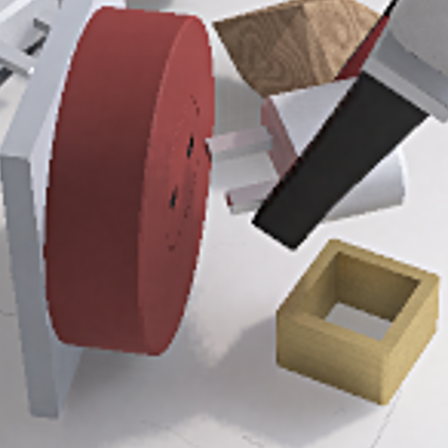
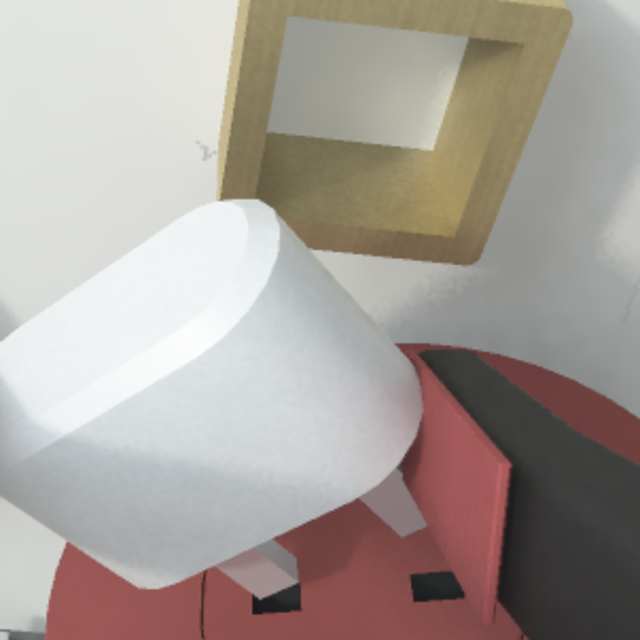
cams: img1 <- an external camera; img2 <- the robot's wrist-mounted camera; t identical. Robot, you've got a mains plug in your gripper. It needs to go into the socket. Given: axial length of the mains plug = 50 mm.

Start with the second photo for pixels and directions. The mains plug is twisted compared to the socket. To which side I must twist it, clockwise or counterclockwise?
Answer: Clockwise

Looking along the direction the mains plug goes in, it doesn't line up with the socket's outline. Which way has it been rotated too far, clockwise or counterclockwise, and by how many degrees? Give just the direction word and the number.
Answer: counterclockwise 3

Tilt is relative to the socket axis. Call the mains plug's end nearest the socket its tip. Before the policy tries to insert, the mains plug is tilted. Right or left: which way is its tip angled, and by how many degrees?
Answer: Right, 27 degrees
